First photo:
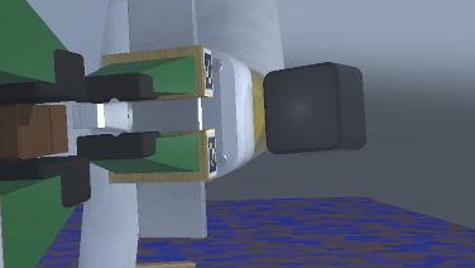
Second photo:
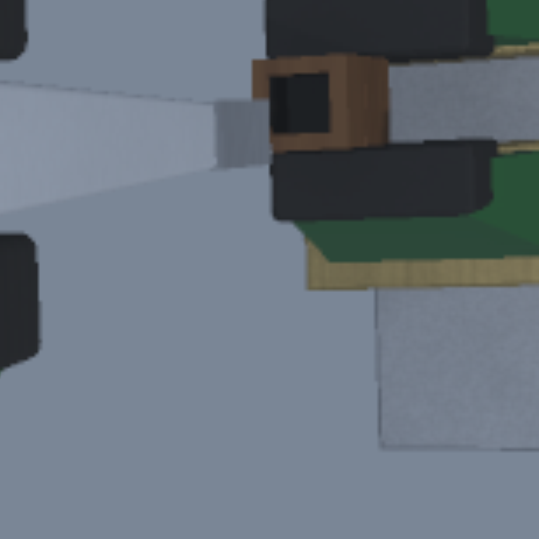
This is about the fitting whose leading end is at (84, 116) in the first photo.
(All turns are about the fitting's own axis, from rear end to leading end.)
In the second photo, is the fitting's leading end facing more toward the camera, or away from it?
away
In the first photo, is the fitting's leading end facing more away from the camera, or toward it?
toward
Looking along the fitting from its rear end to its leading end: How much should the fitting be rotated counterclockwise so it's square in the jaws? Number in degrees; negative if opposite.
0
